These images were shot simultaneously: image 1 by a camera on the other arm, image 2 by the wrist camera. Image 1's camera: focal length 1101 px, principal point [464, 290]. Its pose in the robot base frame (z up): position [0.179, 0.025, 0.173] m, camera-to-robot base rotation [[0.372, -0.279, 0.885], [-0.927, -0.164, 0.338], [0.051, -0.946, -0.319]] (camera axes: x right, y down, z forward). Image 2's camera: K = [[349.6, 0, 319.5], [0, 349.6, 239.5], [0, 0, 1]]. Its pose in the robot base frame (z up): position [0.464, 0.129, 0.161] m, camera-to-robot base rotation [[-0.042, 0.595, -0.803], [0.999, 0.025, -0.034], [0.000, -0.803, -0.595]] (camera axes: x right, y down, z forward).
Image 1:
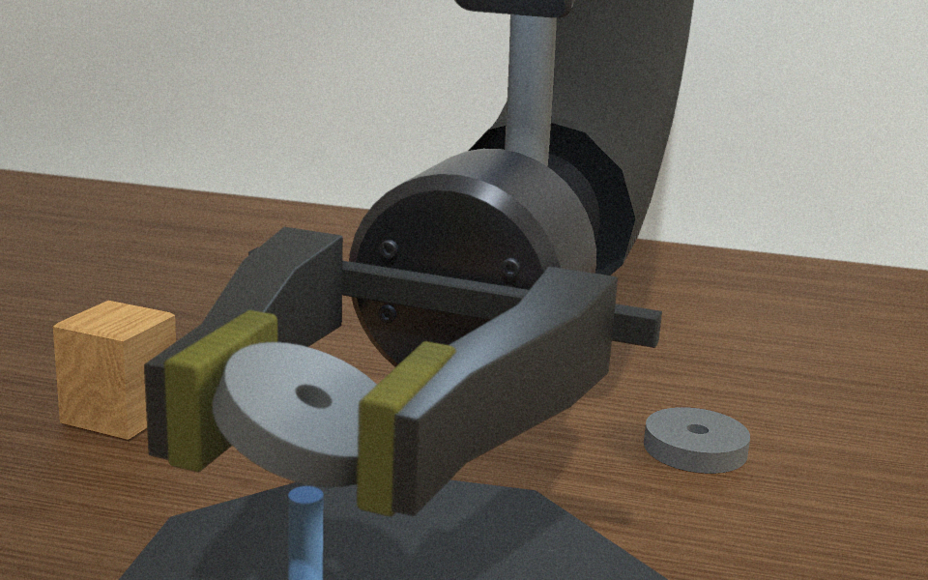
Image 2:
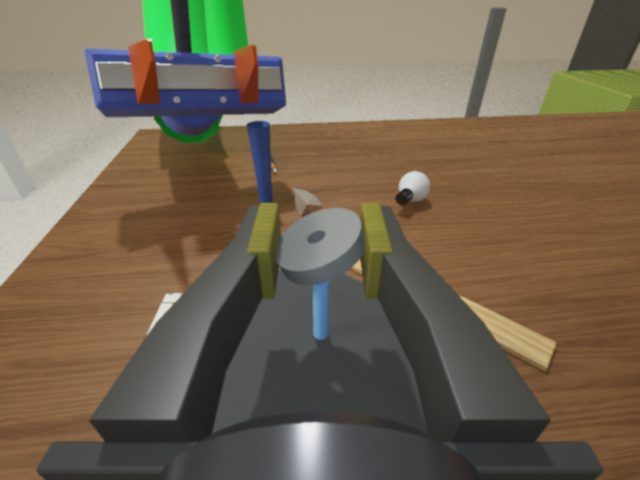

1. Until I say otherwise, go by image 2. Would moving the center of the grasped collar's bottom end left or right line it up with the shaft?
Left
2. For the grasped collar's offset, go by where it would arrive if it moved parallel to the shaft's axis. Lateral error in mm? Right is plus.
1 mm
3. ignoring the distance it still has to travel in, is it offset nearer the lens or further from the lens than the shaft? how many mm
further from the lens, 1 mm
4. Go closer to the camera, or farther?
Closer.
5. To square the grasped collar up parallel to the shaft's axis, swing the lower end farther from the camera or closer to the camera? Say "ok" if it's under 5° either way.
ok
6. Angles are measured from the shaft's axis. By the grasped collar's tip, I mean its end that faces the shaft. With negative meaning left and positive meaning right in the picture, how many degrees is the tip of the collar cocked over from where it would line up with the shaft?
22°
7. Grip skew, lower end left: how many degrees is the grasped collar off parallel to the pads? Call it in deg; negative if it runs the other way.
-22
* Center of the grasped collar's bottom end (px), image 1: [300, 427]
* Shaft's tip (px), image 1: [305, 494]
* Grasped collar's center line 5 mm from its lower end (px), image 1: [308, 407]
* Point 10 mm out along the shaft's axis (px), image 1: [306, 450]
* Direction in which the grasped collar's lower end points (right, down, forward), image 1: [-0.40, 0.83, 0.39]
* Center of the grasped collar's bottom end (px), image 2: [323, 251]
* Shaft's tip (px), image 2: [320, 280]
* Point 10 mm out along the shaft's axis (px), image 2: [320, 262]
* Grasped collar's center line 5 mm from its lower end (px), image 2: [319, 242]
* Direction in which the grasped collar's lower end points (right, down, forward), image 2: [0.37, 0.74, 0.57]
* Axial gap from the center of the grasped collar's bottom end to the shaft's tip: 15 mm
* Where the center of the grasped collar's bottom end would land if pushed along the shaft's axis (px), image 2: [323, 279]
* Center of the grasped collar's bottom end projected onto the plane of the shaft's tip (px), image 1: [299, 495]
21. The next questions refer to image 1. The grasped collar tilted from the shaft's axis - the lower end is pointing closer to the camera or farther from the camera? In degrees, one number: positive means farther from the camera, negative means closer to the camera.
9
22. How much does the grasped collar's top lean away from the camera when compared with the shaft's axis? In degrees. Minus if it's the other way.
-9
